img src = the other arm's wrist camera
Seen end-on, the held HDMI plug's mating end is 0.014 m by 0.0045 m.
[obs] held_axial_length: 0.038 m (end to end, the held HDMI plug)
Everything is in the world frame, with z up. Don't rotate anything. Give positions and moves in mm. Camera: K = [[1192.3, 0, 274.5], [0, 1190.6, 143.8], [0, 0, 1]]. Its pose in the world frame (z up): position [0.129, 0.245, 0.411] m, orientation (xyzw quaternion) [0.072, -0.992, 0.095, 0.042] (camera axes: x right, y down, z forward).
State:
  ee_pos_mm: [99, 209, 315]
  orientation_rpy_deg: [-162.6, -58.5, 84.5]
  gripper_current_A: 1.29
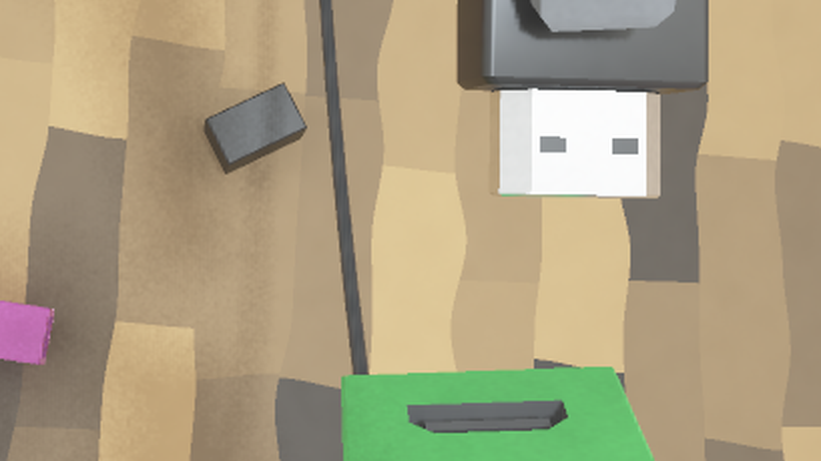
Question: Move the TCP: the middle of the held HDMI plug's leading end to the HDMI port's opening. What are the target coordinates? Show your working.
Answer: Now at [99, 209, 315]
Move by [3, 19, -12]
x: 99 + 3 = 102
y: 209 + 19 = 228
z: 315 - 12 = 303
=> [102, 228, 303]
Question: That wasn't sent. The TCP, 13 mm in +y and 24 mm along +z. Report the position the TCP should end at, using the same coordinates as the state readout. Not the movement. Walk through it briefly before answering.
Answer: Now at [99, 209, 315]
Move by [0, 13, 24]
x: 99 + 0 = 99
y: 209 + 13 = 222
z: 315 + 24 = 339
=> [99, 222, 339]
